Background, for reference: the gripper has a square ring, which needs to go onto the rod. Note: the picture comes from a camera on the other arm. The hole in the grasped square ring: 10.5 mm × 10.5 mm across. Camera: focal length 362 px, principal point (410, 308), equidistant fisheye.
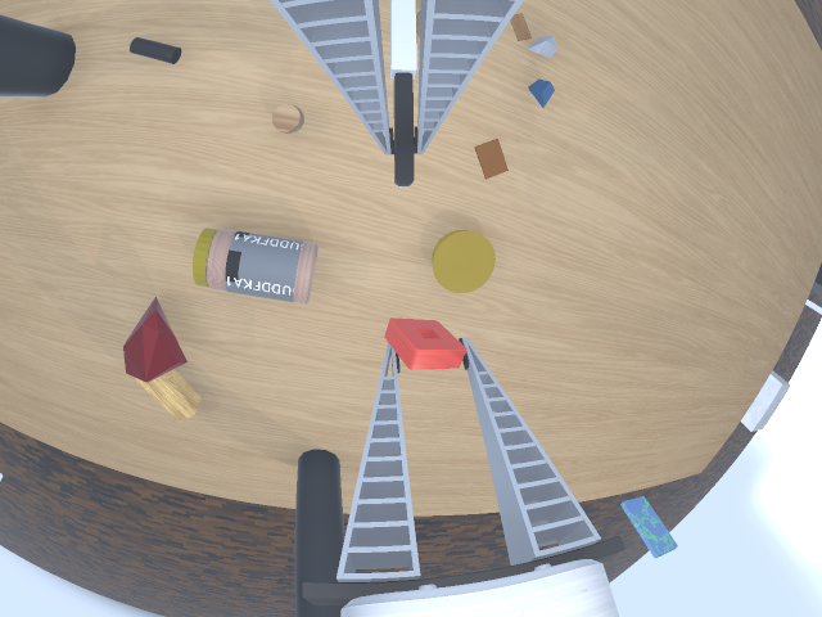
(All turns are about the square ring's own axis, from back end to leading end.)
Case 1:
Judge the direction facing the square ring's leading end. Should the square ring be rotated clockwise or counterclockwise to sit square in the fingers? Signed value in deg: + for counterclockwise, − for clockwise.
-22.1
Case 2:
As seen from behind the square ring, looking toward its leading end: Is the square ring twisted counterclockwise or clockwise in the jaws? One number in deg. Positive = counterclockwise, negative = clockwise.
-22.1
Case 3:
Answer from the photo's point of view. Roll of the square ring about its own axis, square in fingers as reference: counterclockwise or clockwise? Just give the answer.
Counterclockwise
